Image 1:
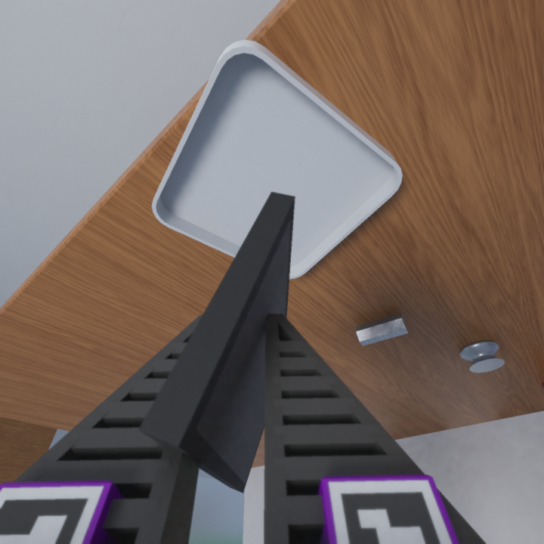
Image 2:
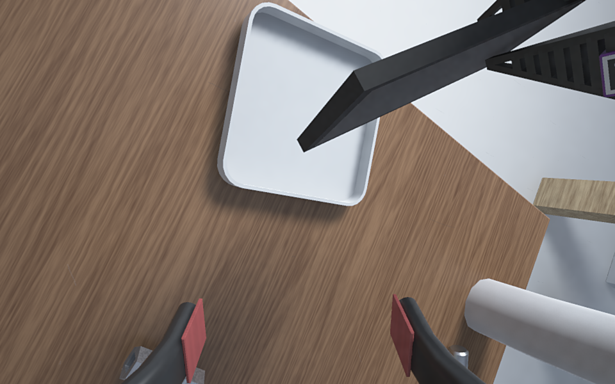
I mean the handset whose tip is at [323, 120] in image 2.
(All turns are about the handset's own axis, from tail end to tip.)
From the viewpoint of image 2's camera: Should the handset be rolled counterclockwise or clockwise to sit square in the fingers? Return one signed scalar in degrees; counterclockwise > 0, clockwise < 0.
-20
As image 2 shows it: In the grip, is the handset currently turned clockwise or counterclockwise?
Counterclockwise
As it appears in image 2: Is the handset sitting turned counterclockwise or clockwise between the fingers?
Counterclockwise
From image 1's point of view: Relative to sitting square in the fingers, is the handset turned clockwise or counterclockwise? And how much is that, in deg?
Clockwise, 20°
